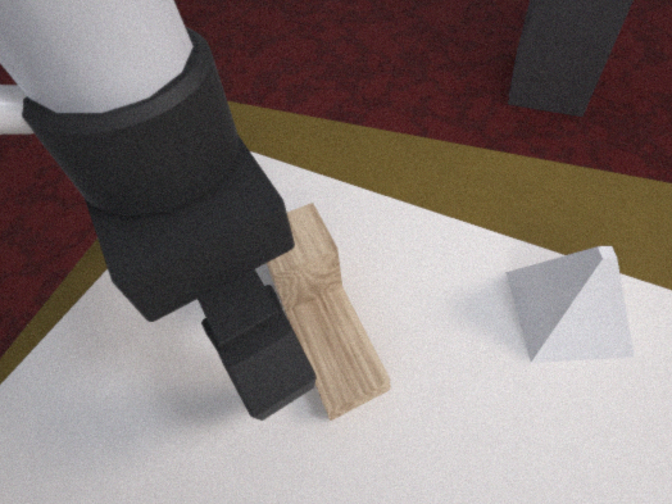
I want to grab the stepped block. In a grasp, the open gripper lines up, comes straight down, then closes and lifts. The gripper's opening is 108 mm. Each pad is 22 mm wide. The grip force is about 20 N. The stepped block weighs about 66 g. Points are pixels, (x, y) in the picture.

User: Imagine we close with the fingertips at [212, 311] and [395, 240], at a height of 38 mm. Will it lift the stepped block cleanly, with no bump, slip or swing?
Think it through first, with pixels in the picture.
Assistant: Way in: clear.
The fingers overlap it by 21 mm from their tips.
Width at the pads: 36 mm
Once gripped, the pads press on it head-on.
Weight: about 66 g
Center of mass: [312, 292], 3 mm horizontally from the middle of where it's gripped
The pads can hold that.
Answer: Yes
